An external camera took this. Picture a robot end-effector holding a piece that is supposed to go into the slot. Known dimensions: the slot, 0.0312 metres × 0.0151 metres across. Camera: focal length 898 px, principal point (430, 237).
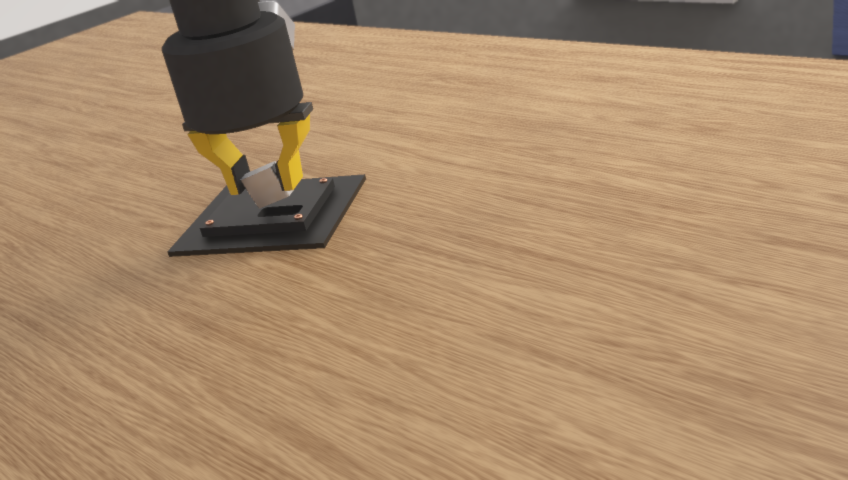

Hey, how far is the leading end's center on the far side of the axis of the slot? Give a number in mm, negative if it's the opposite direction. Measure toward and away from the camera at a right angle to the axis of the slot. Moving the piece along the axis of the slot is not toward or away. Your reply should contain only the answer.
0.0

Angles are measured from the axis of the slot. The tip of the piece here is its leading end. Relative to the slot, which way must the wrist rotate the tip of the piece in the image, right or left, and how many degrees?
Left, 16 degrees

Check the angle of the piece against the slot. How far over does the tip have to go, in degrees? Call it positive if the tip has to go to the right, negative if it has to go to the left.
-16°

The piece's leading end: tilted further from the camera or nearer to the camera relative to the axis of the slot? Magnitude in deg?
nearer, 7°

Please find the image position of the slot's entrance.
(280, 210)

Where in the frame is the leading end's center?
(276, 199)

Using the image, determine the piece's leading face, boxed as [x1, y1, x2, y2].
[257, 189, 294, 209]

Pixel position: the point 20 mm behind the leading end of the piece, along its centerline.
(260, 175)

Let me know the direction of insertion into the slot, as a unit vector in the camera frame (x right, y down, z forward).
[0.17, 0.87, 0.46]

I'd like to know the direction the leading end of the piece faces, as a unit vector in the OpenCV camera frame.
[0.46, 0.80, 0.37]

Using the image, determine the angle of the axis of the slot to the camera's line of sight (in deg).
66°

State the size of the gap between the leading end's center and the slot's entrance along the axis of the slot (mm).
9.2 mm

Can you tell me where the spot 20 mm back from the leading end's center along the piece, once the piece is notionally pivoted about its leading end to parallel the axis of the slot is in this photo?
(268, 172)

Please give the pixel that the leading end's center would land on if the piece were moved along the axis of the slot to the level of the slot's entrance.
(279, 211)
